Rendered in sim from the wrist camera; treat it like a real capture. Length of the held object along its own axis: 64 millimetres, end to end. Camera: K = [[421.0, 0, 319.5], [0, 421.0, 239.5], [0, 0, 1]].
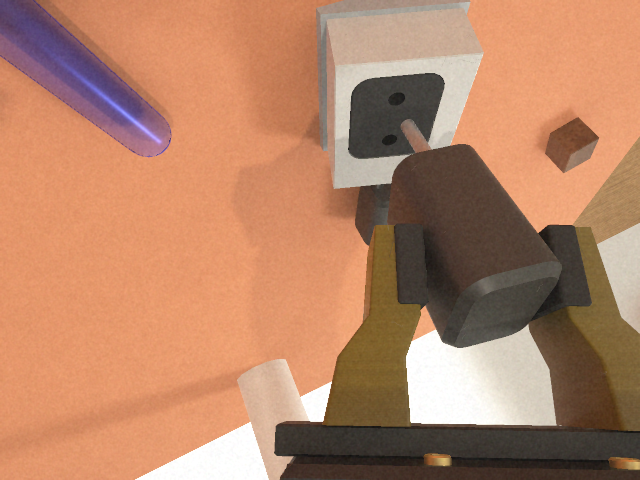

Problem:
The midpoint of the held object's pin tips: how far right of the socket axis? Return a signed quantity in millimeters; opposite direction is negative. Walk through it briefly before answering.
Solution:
Leading end at (403, 148), socket at (392, 120)
Gap along the axis ≈ 12.7 mm
Pushed straight in, it lands at (395, 120)
Its miss has a component of 3.0 px right
Scale that way ≈ 3.0 px/mm
Offset = 3.0 / 3.0 = 1.0 mm
=> 1.0
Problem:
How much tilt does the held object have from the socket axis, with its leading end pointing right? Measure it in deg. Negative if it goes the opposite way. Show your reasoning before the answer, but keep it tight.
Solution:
Leading end at (403, 148)
50 mm back along its center line: (474, 268)
If it were straight, that would be at (440, 288)
The difference has a component of 36.7 px right
At about 3.96 px/mm, that's 36.7 / 3.96 = 9.3 mm
Its rear end leans asin(9.3 / 50) = 11° that way, so its leading end points left
=> -11
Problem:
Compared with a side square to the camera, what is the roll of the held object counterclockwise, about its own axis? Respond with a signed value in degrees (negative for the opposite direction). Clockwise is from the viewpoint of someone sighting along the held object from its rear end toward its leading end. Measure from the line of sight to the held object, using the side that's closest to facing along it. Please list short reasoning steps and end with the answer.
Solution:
Across its leading end, its midline runs from (397, 149) to (409, 147)
Square to the camera, that would run from (397, 151) to (409, 144)
So it's rolled about 28° clockwise
=> -28
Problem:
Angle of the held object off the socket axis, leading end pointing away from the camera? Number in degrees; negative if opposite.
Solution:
6
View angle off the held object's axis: 45°
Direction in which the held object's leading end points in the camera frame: [-0.24, -0.75, 0.62]
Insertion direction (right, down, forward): [-0.11, -0.86, 0.49]
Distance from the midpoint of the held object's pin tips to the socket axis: 1.0 mm
